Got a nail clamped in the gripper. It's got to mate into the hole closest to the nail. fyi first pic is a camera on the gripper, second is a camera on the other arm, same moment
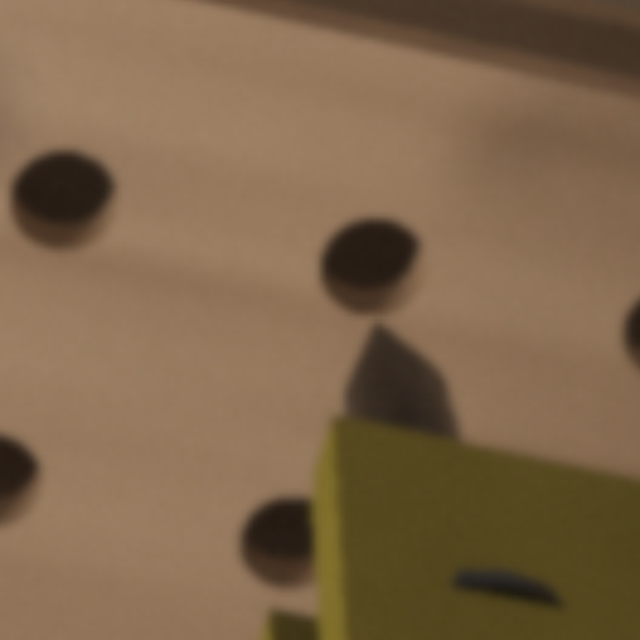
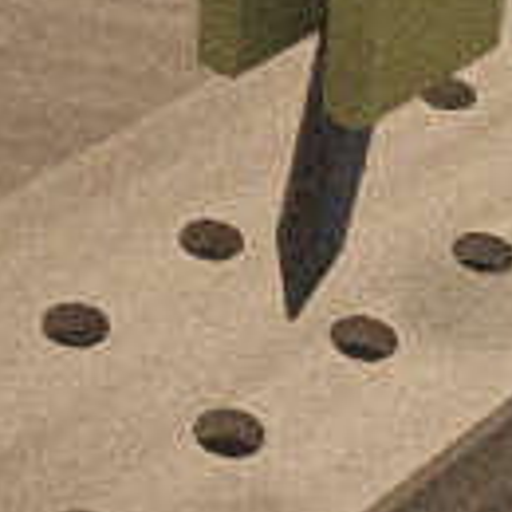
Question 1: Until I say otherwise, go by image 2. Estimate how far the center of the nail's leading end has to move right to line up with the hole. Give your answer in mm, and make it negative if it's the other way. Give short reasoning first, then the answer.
Leading end at (291, 318), hole at (229, 432)
Gap along the axis ≈ 11.5 mm
Pushed straight in, it lands at (266, 438)
Its miss has a component of 37.1 px right
Scale that way ≈ 13.8 px/mm
Offset = 37.1 / 13.8 = 2.7 mm
Final answer: -2.7
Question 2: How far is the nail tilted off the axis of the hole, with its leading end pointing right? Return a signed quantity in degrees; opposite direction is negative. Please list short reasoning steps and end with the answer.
Leading end at (291, 318)
10 mm back along its center line: (318, 202)
If it were straight, that would be at (315, 199)
The difference has a component of 3.6 px right
At about 15.6 px/mm, that's 3.6 / 15.6 = 0.2 mm
Its tail end leans asin(0.2 / 10) = 1° that way, so its leading end points left
Final answer: -1
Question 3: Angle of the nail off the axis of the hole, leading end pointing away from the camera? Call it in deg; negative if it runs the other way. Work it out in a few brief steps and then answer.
If it were straight, the nail would be seen about 50° from end-on
It's seen about 49° from end-on
Its tail end leans 50 - 49 = 1° towards the camera, so its leading end points away from the camera
Final answer: +1
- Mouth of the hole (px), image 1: (373, 267)
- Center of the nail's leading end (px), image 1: (378, 329)
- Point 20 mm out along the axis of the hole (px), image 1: (418, 474)
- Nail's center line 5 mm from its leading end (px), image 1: (390, 379)
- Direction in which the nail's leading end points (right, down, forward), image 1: [-0.06, -0.24, 0.97]
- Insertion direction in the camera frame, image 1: [-0.04, -0.27, 0.96]
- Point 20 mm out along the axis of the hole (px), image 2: (270, 210)
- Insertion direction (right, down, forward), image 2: [-0.06, 0.66, 0.75]
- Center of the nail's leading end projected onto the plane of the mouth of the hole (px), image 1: (354, 220)
